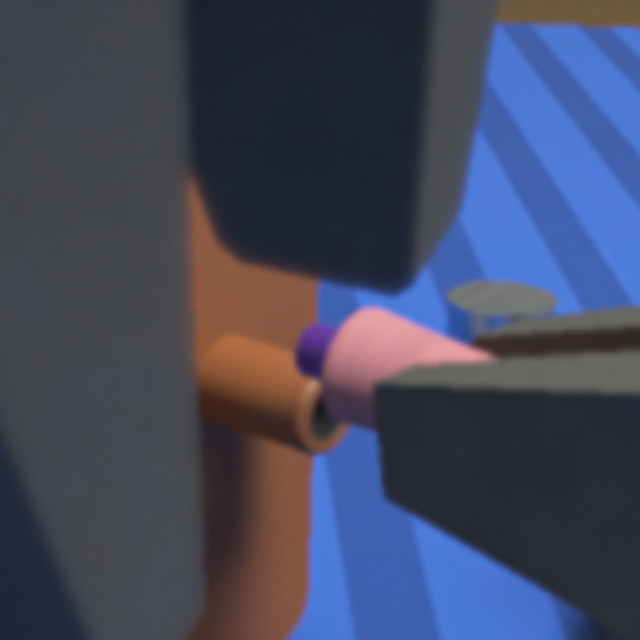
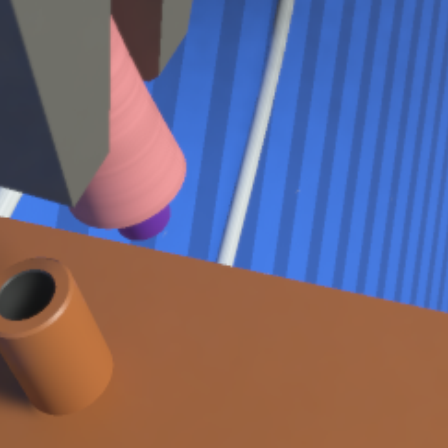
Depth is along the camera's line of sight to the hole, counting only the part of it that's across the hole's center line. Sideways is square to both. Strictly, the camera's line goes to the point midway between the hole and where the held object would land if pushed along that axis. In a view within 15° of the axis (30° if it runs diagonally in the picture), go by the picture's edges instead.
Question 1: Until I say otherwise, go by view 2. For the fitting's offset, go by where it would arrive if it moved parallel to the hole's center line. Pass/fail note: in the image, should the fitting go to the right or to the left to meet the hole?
To the left

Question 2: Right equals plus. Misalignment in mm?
16 mm

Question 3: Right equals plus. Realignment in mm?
-16 mm

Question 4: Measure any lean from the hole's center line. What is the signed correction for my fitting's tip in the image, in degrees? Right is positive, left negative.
-2°
